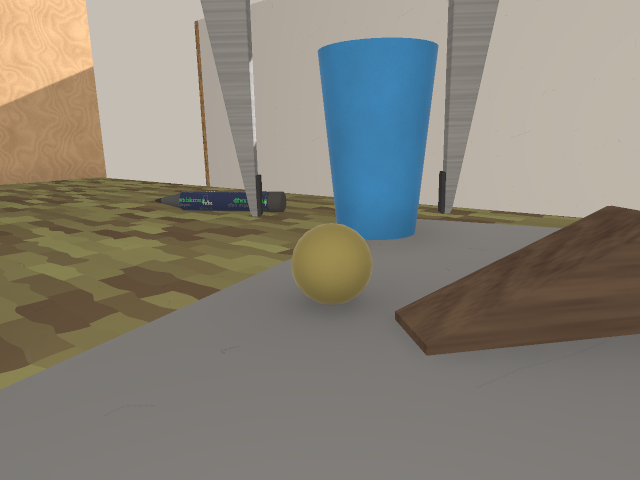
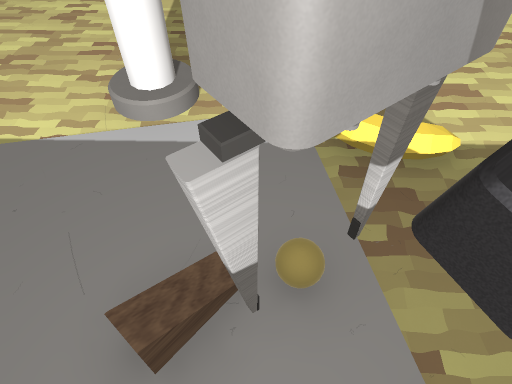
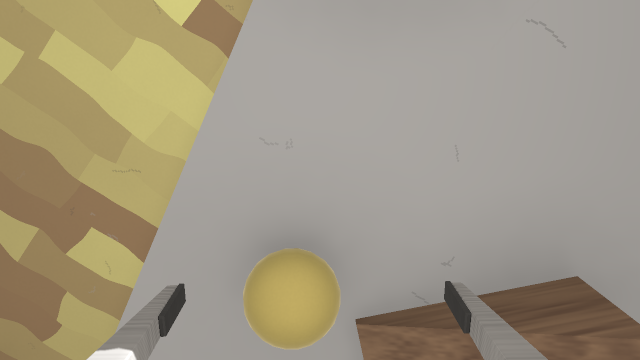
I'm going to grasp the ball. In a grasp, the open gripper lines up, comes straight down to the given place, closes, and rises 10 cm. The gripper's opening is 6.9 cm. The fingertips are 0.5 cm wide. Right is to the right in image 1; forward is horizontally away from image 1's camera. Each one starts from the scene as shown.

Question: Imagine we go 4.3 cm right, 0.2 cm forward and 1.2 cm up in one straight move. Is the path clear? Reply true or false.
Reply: true

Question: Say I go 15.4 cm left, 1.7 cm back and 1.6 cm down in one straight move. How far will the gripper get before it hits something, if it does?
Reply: About 3.7 cm
